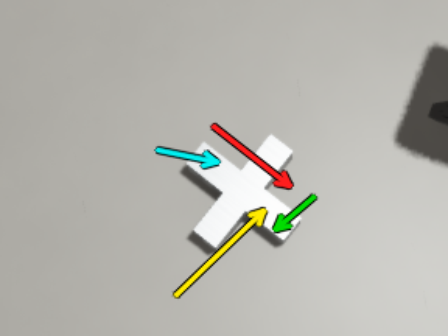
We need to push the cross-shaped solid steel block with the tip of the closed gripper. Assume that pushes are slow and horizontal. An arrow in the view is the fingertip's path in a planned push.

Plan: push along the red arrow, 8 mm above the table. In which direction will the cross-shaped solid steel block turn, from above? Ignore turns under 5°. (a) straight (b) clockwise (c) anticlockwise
b
